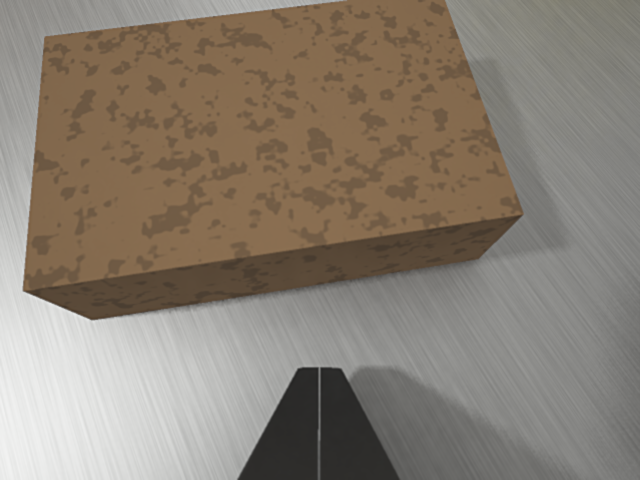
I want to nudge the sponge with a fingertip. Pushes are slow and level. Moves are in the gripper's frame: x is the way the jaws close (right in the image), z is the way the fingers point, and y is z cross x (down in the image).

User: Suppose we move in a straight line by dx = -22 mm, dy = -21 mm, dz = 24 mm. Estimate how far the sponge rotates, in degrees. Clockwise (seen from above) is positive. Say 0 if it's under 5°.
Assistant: 14

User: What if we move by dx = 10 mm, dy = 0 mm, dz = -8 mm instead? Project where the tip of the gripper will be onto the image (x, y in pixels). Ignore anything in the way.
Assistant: (373, 410)
